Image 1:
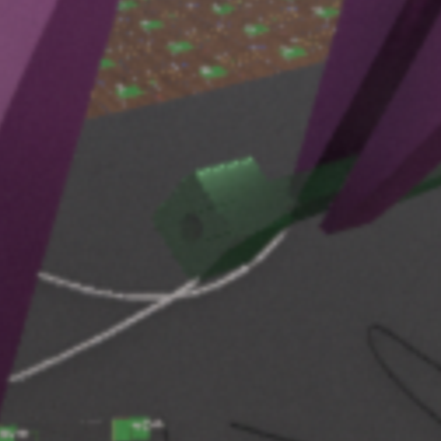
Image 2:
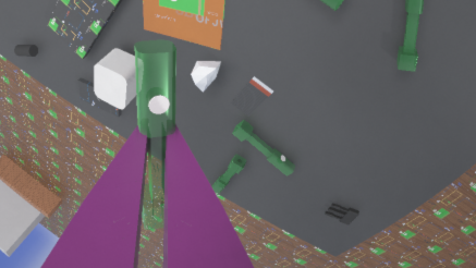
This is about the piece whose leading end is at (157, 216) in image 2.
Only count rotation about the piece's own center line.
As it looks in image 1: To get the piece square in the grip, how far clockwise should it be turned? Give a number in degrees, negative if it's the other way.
-11

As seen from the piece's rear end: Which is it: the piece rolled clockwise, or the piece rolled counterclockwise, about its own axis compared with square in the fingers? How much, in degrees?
11° counterclockwise
